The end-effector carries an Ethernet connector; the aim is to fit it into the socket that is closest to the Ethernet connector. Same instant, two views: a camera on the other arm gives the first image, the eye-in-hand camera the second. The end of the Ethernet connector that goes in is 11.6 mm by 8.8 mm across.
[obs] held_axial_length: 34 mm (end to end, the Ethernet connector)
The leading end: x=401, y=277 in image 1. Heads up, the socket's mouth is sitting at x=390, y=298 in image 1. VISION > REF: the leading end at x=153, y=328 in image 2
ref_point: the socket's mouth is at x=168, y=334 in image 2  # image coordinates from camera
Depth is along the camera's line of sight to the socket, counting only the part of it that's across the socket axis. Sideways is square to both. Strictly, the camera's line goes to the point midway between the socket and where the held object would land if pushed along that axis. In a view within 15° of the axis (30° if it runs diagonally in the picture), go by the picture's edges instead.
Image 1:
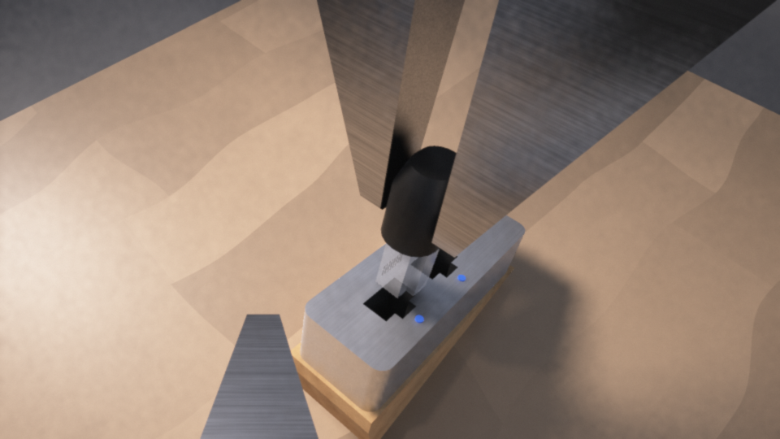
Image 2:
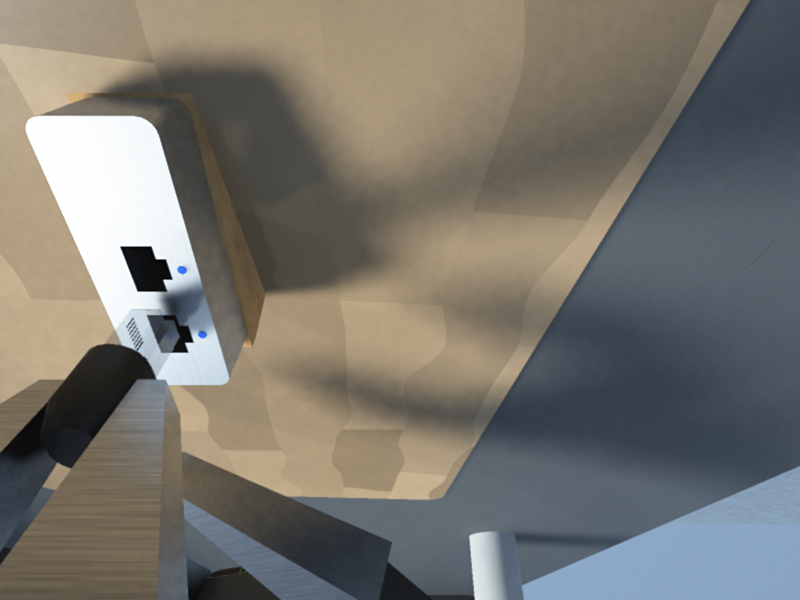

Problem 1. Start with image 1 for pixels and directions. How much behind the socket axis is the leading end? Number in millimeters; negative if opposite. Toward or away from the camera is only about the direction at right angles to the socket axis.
4.4
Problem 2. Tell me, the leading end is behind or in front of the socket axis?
behind
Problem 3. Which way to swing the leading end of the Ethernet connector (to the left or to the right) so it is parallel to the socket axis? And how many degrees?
right, 1°
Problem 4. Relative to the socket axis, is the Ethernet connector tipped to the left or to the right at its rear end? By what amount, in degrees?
right, 1°
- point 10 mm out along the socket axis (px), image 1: x=398, y=269
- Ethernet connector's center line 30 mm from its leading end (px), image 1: x=432, y=178
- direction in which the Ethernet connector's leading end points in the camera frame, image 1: [-0.21, 0.73, 0.66]
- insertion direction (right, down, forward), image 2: [0.00, -0.57, 0.82]
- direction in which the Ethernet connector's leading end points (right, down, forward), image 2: [-0.03, -0.57, 0.82]
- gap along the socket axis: 3.2 mm
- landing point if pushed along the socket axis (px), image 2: x=159, y=320
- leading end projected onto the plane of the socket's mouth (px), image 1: x=398, y=286
